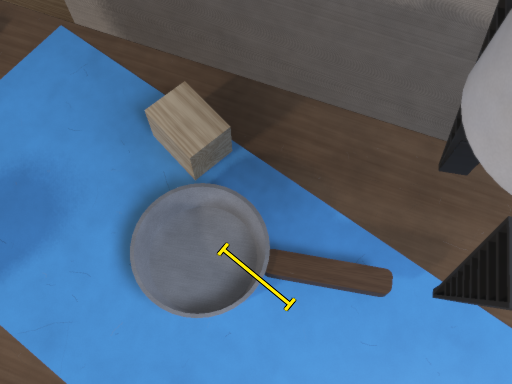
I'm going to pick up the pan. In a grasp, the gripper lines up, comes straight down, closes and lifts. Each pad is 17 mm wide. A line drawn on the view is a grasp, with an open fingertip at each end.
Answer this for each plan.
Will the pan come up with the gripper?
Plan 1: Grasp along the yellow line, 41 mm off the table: No
